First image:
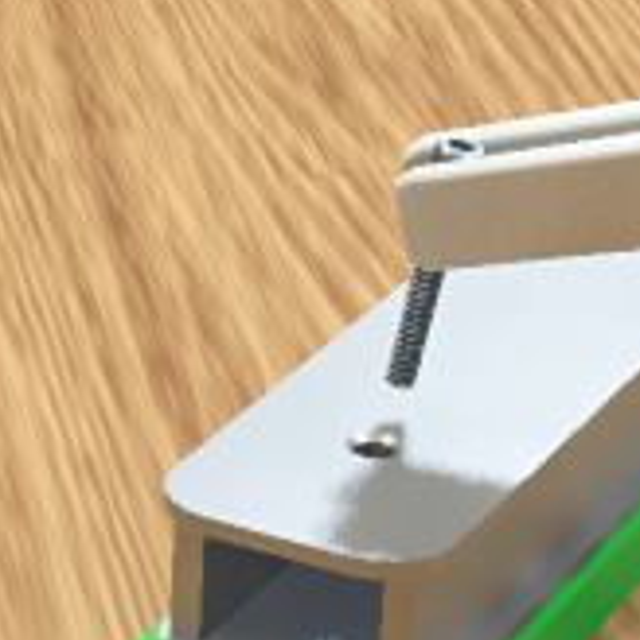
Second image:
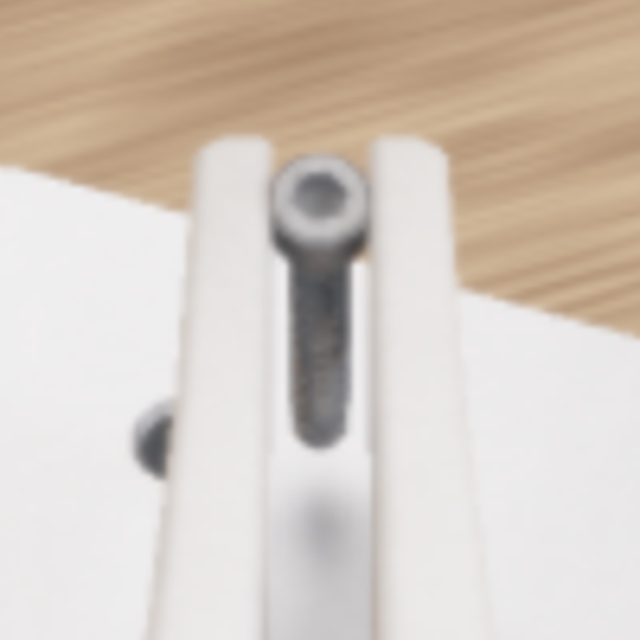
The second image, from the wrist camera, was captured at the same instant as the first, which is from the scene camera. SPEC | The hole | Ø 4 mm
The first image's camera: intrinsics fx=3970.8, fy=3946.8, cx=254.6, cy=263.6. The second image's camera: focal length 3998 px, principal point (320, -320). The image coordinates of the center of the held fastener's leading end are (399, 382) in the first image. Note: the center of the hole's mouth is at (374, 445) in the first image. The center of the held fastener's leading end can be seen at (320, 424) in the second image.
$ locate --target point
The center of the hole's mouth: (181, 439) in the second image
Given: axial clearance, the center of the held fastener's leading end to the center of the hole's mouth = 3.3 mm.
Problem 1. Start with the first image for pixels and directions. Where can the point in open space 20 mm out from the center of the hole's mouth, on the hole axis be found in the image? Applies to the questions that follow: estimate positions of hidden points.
(387, 241)
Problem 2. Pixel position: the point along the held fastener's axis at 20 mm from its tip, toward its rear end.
(451, 186)
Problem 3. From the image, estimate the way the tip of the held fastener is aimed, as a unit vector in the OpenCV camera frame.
[-0.21, 0.89, 0.41]
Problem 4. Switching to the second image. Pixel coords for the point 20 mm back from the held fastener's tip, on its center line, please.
(320, 237)
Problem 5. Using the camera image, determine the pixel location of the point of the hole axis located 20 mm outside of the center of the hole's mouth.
(170, 194)
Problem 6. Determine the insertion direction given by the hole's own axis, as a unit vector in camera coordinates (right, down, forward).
[0.00, 0.70, 0.71]
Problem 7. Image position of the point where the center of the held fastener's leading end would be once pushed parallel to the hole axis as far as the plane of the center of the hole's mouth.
(319, 462)
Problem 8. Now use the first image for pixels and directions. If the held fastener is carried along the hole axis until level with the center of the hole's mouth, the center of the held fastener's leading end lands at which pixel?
(397, 414)
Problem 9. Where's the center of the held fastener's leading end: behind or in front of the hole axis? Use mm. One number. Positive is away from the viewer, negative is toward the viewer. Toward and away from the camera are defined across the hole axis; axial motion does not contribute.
6.8
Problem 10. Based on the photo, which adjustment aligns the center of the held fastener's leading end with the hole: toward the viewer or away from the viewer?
toward
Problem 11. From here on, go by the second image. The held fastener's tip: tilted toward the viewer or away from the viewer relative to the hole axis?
away
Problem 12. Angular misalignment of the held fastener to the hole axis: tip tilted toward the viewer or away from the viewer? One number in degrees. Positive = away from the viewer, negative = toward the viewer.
10
